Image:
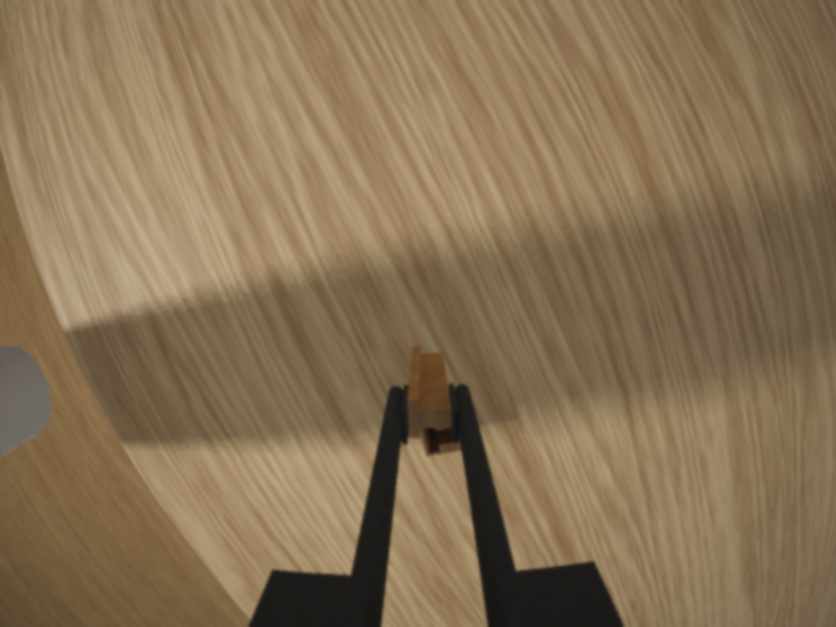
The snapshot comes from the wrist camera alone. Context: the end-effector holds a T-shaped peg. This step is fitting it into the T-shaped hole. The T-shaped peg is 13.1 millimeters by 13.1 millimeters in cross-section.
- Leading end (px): (428, 359)
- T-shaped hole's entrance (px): (442, 437)
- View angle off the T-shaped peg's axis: 17 degrees
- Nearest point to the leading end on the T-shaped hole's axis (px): (442, 440)
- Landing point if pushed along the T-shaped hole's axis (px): (428, 357)
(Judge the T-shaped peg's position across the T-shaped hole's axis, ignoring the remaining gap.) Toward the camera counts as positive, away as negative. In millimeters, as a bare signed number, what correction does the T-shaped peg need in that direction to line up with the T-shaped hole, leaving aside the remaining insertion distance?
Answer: -39
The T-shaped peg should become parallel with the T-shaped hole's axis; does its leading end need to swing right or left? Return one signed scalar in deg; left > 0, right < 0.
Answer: 0
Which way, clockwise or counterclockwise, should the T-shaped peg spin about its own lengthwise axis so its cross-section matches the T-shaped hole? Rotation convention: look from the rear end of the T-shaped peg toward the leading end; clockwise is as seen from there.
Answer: Counterclockwise
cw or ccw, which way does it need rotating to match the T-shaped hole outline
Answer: ccw
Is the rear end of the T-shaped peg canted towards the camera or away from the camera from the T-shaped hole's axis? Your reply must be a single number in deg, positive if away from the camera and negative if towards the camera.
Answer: 0
